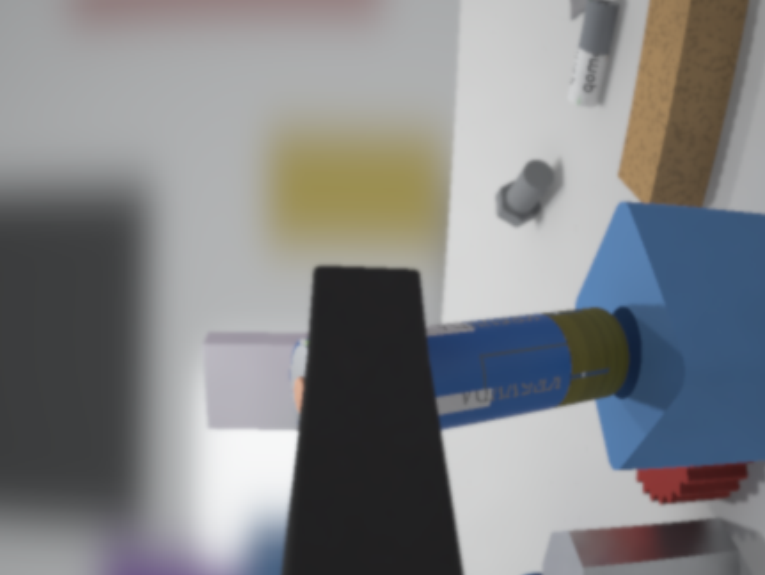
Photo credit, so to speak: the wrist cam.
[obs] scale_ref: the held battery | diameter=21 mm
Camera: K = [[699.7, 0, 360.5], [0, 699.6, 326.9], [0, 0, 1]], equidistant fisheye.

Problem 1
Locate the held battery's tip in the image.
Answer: [598, 352]

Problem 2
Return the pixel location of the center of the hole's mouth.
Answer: [621, 352]

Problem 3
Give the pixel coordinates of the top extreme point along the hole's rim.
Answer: [621, 306]

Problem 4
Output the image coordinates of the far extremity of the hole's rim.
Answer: [603, 352]

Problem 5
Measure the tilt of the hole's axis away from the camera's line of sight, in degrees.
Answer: 65

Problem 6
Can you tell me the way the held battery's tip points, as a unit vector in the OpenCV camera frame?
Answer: [0.92, -0.10, 0.38]

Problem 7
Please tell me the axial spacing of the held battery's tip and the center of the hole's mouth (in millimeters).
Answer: 6

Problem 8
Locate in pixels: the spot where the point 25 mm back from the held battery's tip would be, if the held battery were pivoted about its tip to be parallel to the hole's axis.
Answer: [494, 352]

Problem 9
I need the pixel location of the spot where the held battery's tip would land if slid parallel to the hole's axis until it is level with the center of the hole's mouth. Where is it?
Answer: [621, 352]

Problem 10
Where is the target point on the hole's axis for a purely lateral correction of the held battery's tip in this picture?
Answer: [598, 352]

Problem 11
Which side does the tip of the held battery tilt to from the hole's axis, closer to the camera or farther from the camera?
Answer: Farther

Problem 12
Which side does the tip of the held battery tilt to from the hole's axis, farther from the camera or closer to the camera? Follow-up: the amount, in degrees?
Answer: 19° farther

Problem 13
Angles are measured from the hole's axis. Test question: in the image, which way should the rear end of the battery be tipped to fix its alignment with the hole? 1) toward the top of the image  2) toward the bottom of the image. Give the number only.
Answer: 1

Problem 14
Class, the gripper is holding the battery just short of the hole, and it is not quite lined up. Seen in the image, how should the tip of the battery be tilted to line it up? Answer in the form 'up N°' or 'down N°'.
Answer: down 7°
